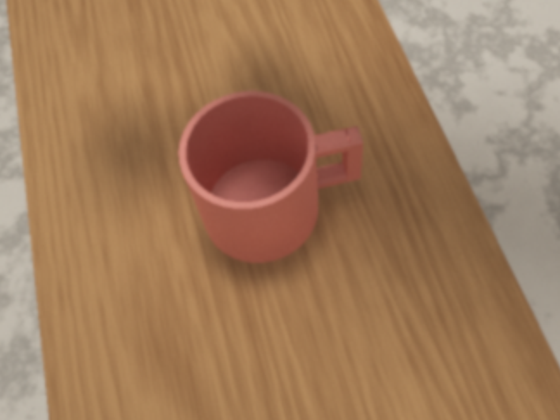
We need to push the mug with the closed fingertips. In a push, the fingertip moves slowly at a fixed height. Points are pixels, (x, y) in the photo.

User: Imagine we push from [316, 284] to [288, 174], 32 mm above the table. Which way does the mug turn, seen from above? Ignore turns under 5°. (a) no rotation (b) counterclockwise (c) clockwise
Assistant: b
